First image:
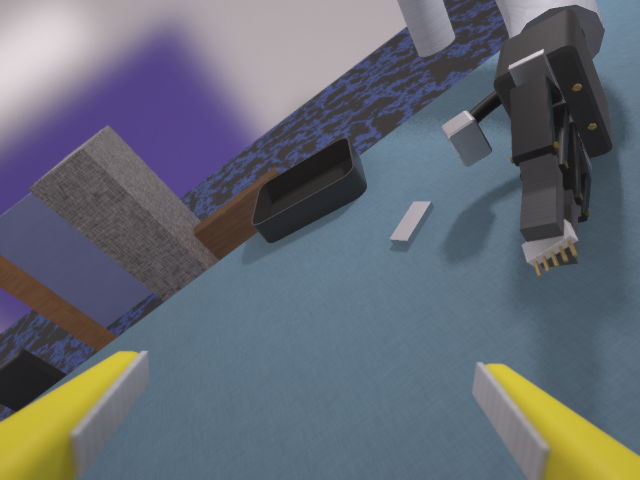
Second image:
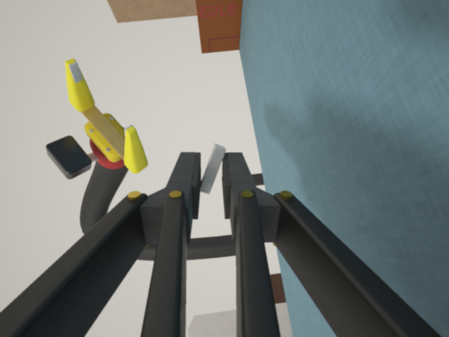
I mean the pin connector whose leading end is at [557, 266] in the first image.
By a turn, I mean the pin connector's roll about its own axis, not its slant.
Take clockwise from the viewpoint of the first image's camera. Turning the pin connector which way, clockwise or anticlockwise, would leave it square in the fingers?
clockwise

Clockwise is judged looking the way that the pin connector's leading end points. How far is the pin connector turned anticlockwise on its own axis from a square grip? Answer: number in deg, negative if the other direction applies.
-20
